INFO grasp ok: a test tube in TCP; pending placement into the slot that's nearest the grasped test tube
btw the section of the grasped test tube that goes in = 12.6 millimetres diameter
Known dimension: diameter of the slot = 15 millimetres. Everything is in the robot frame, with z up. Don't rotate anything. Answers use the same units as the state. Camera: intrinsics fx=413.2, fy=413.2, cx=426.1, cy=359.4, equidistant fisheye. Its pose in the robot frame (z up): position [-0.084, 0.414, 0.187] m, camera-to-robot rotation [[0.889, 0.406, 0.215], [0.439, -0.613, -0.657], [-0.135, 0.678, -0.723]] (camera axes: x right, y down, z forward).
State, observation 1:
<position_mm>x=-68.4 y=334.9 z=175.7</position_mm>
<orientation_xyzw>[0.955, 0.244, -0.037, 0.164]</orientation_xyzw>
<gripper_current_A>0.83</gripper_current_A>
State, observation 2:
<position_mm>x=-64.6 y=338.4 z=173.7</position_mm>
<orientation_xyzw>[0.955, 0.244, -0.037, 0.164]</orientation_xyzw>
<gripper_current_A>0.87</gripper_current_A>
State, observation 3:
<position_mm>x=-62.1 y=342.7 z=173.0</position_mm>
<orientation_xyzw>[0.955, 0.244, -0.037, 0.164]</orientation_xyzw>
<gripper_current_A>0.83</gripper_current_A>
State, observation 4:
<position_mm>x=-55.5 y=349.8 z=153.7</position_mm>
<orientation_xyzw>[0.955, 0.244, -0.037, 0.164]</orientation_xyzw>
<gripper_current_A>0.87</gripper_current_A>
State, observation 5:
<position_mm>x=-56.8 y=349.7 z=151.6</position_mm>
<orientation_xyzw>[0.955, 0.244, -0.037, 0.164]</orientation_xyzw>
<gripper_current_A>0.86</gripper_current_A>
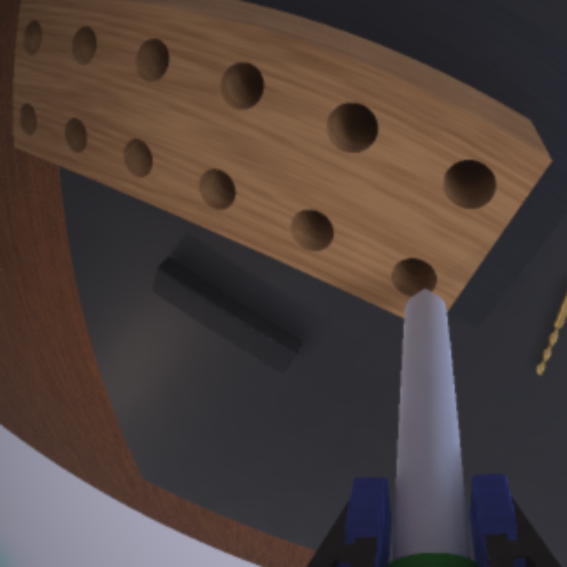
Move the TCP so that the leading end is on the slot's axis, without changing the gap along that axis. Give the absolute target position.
x=-62.3 y=352.2 z=151.6
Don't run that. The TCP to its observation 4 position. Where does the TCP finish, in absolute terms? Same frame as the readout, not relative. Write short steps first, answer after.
Now at x=-56.8 y=349.7 z=151.6
Move by x=1.3 y=0.1 z=2.1
x: -56.8 + 1.3 = -55.5
y: 349.7 + 0.1 = 349.8
z: 151.6 + 2.1 = 153.7
Answer: x=-55.5 y=349.8 z=153.7
